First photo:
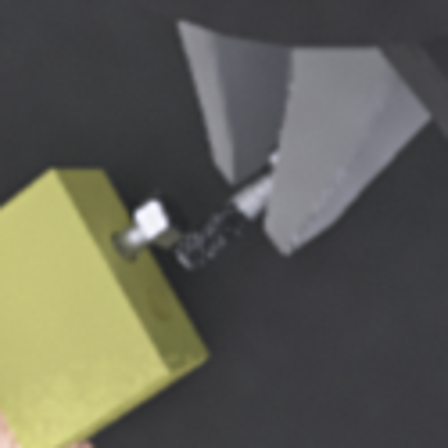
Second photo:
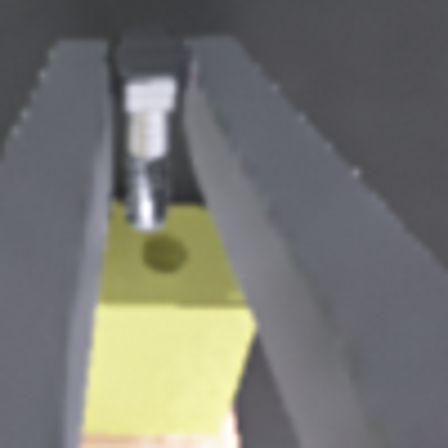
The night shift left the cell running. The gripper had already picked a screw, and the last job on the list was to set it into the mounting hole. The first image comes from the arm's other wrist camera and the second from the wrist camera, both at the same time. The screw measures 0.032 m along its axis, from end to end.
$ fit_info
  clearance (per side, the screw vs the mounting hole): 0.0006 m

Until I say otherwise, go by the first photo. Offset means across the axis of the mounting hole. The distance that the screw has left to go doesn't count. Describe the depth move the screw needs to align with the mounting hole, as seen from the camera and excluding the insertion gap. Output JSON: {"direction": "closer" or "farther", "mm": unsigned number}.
{"direction": "farther", "mm": 2}

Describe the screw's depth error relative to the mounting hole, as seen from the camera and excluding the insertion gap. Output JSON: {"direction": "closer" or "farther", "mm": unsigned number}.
{"direction": "closer", "mm": 2}

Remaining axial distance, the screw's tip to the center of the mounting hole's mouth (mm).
12 mm

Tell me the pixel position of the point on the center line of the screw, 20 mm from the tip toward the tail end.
(260, 193)

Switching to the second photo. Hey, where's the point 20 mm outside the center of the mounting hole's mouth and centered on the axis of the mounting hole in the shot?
(182, 167)

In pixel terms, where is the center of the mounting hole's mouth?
(164, 253)

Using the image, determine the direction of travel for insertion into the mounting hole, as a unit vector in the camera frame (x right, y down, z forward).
[-0.09, 0.69, 0.72]

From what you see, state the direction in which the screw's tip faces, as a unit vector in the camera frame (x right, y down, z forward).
[0.01, 0.69, 0.73]

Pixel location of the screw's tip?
(146, 215)

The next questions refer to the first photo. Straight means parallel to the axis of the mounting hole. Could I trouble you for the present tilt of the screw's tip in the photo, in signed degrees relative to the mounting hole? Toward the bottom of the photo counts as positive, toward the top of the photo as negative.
+6°

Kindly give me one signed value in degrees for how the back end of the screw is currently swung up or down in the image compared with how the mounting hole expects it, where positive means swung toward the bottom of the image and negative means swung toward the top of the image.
-6°

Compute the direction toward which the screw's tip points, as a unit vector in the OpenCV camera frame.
[-0.73, 0.61, 0.29]

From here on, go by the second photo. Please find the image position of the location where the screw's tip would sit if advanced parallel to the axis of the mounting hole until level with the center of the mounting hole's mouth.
(136, 265)

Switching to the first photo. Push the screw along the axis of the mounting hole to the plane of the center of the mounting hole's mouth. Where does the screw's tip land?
(141, 289)

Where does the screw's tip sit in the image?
(187, 257)

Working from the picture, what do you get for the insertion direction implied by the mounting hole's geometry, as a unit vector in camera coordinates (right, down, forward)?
[-0.79, 0.53, 0.31]

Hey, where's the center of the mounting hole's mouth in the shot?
(157, 306)

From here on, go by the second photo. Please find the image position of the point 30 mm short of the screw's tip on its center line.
(149, 65)

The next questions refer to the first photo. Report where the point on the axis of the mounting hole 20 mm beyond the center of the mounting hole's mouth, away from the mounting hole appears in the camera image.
(233, 253)
